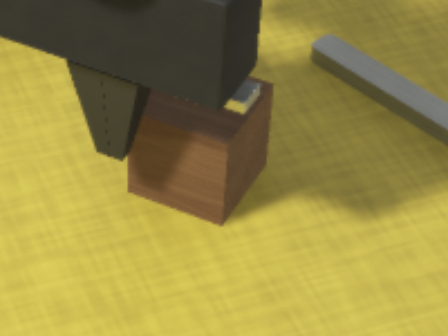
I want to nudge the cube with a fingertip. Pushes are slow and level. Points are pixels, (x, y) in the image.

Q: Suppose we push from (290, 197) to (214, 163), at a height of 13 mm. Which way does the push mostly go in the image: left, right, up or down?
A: left

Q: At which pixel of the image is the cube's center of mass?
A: (199, 138)

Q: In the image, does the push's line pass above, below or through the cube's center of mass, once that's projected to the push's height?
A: Through it

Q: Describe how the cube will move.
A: It slides along with almost no turn.
